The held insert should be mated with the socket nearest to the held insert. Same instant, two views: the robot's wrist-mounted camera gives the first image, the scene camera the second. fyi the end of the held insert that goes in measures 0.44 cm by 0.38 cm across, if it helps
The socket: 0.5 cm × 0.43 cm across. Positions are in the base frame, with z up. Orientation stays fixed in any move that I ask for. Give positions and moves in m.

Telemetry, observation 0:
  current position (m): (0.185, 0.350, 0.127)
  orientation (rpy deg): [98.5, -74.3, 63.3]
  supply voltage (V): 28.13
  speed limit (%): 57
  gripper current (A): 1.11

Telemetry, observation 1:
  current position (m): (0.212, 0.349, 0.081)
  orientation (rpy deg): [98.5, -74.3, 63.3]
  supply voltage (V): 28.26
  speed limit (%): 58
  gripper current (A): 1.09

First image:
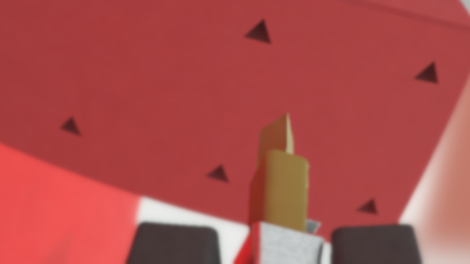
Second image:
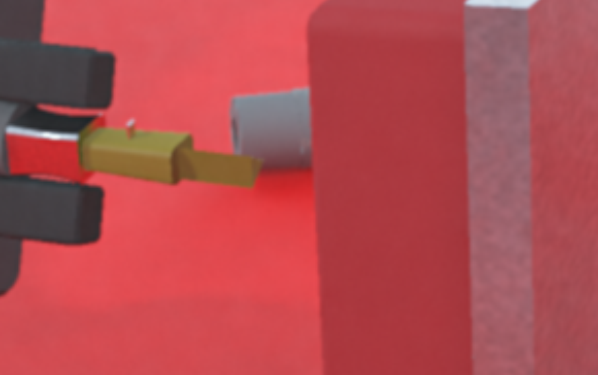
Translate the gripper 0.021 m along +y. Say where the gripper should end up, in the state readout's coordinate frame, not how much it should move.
(0.212, 0.370, 0.081)
